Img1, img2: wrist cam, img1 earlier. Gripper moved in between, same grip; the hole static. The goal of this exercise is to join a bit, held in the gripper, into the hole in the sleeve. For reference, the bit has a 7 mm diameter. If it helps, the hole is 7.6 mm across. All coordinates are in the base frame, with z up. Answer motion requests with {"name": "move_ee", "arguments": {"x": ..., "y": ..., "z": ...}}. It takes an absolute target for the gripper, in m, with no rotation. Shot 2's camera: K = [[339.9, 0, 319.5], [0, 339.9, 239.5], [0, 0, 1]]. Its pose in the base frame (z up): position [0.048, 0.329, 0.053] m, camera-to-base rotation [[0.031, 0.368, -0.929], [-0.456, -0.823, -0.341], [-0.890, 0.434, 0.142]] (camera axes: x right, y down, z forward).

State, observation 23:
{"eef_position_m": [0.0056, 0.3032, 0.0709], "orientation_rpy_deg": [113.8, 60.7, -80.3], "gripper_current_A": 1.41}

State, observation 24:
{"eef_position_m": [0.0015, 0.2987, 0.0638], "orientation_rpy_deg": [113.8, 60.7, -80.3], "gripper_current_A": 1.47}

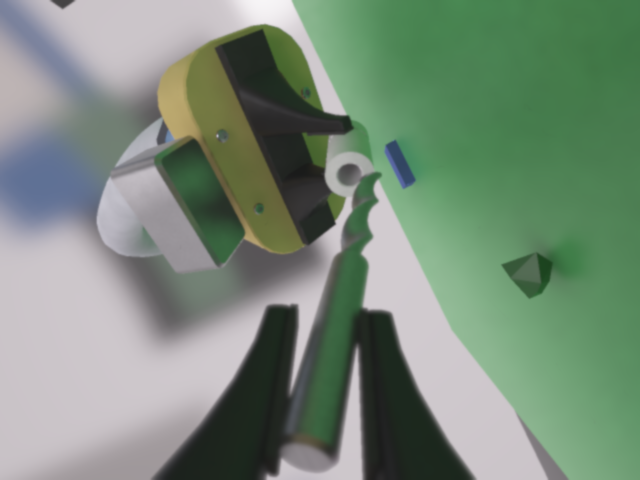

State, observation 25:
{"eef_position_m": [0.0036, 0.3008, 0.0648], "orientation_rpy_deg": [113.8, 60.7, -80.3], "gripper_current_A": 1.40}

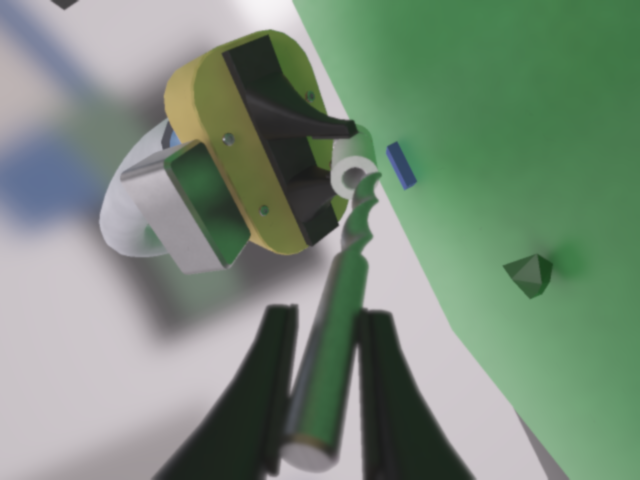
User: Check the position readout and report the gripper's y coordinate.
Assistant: 0.3008

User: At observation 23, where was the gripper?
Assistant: [0.0056, 0.3032, 0.0709]
